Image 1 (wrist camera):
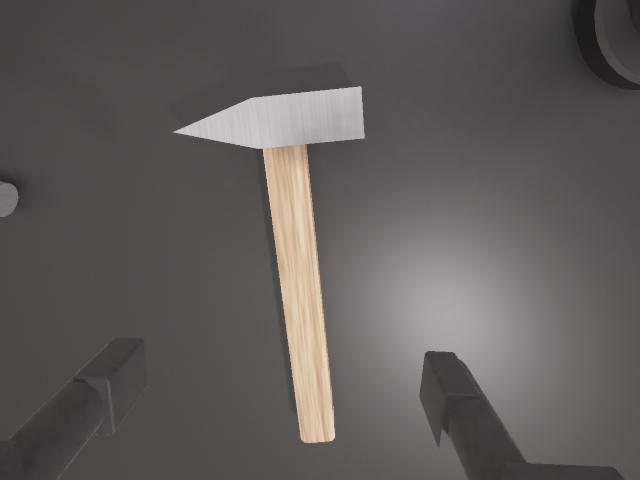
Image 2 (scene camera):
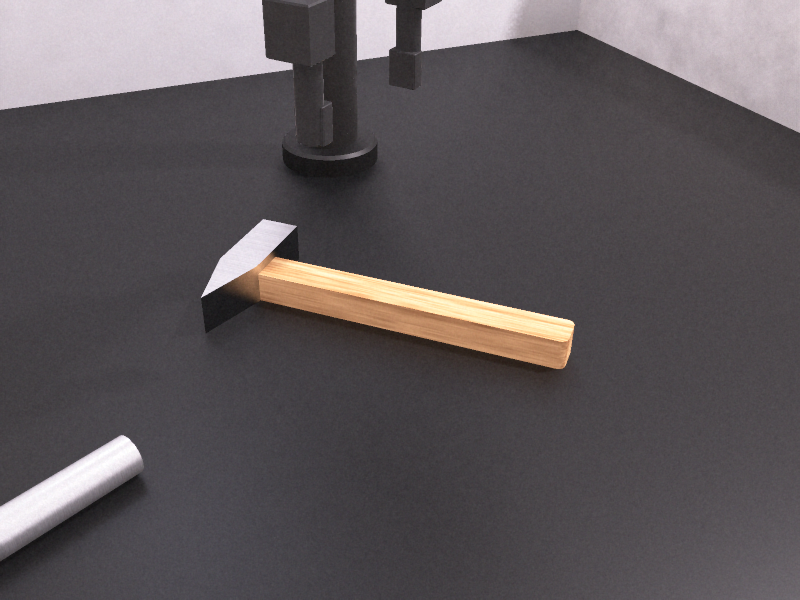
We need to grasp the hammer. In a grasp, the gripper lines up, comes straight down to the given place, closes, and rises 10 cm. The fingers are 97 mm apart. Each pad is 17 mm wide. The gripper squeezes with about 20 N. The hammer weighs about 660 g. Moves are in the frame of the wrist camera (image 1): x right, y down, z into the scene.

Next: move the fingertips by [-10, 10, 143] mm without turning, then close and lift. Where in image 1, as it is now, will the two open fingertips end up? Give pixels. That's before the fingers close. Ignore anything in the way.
[221, 314] and [356, 320]

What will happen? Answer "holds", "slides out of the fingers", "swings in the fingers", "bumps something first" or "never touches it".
swings in the fingers
